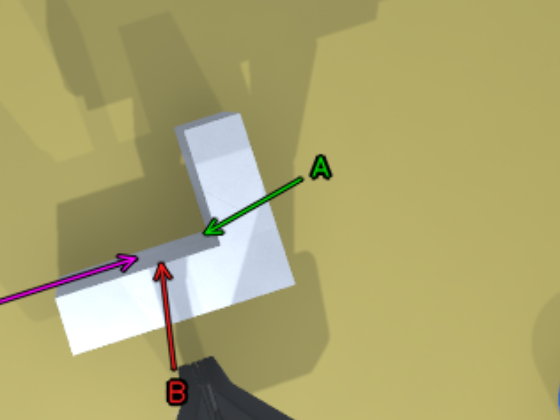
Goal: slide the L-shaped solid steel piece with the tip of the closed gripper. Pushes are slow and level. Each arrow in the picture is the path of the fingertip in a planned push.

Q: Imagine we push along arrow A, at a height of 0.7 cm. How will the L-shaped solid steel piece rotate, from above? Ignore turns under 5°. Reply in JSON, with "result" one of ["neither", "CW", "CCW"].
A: {"result": "neither"}
